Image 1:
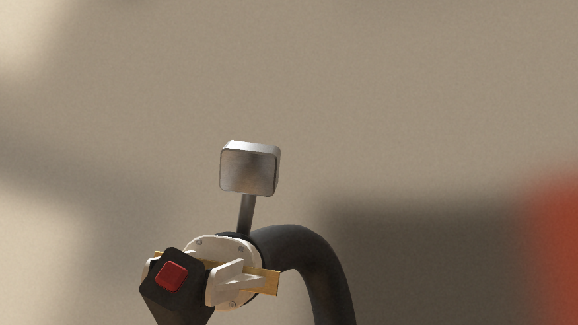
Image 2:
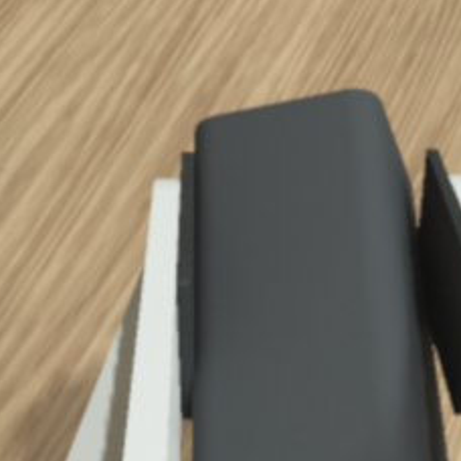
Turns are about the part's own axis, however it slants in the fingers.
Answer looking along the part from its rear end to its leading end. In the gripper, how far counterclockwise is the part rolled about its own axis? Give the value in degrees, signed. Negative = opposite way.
19
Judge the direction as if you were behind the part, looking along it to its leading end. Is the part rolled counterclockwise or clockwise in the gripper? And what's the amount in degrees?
counterclockwise, 19°
